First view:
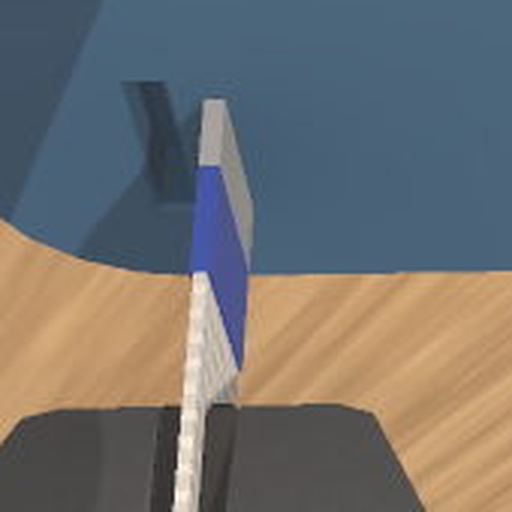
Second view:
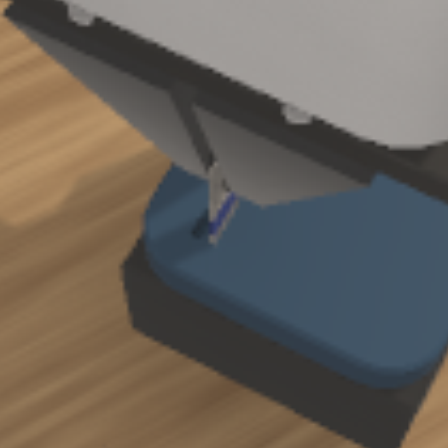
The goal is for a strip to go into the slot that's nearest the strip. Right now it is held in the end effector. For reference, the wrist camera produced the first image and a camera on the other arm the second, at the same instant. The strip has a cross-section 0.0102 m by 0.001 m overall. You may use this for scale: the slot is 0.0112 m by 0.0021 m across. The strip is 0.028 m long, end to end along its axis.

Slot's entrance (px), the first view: (160, 149)
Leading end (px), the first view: (229, 156)
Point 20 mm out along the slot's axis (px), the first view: (124, 507)
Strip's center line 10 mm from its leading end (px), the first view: (217, 324)
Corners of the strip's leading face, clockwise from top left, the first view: (204, 99), (225, 98), (253, 209), (234, 209)
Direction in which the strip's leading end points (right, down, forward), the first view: [-0.02, -0.87, 0.49]
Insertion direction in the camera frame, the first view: [-0.02, -0.87, 0.49]
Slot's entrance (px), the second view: (210, 212)
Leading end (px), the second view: (224, 222)
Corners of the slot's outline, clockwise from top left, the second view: (219, 187), (228, 191), (200, 238), (191, 233)
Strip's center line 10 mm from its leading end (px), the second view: (224, 198)
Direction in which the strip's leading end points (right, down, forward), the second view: [0.00, 0.41, 0.91]
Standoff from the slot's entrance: 0 mm
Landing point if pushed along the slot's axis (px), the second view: (224, 222)
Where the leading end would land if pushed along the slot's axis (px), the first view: (230, 154)
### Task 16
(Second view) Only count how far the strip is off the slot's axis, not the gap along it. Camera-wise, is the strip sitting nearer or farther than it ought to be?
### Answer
nearer
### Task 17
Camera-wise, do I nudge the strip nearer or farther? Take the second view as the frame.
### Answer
farther
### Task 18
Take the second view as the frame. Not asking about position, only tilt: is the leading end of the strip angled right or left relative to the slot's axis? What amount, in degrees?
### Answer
0°
